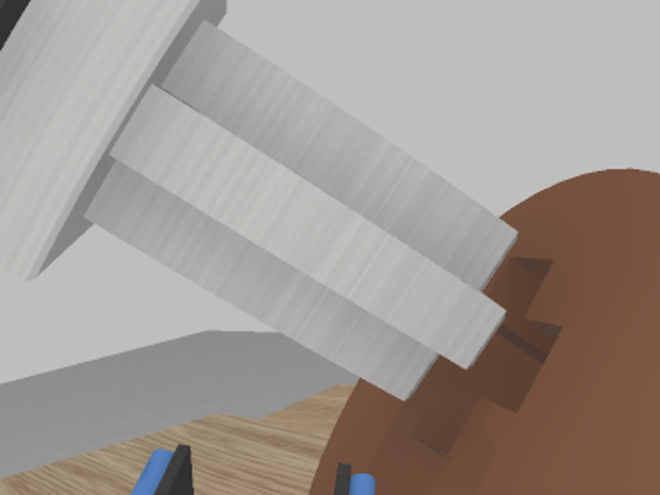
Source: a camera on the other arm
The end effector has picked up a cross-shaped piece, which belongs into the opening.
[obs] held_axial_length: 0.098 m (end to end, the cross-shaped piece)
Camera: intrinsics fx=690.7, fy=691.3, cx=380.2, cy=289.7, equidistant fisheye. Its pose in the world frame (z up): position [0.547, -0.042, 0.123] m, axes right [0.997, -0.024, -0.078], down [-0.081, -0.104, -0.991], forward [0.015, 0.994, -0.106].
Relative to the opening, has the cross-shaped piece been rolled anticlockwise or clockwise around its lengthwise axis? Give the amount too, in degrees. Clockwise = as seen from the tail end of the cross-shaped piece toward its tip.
Clockwise, 13 deg

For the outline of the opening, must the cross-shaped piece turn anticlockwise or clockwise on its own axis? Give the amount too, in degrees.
Anticlockwise, 13 deg

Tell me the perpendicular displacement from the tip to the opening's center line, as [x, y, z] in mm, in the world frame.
[-2.0, -1.2, -3.1]

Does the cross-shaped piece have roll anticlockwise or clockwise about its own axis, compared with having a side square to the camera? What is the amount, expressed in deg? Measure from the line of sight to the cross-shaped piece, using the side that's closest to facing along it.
Clockwise, 4 deg

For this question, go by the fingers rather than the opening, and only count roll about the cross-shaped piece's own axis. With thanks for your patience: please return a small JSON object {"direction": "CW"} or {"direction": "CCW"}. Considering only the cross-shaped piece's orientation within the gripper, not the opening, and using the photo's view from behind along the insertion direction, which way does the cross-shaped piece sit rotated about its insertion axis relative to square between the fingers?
{"direction": "CCW"}

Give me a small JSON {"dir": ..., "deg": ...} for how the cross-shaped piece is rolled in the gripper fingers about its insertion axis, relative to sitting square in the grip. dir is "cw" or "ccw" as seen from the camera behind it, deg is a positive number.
{"dir": "ccw", "deg": 3}

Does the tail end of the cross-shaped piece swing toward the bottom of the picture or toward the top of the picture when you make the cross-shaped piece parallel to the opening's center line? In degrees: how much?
Up, 1 deg

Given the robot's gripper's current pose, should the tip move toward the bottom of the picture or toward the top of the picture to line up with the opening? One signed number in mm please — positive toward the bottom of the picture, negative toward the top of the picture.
4

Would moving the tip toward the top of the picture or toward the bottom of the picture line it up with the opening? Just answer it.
Down

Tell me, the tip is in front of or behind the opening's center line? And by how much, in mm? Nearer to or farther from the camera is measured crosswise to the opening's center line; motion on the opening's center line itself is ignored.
Behind, 1 mm

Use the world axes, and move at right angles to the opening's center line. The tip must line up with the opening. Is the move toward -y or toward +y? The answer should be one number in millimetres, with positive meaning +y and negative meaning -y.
-1
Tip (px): (455, 311)
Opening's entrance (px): (480, 350)
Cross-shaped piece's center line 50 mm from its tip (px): (231, 171)
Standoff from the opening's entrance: 9 mm
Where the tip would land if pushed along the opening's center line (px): (488, 333)
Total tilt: 1 deg
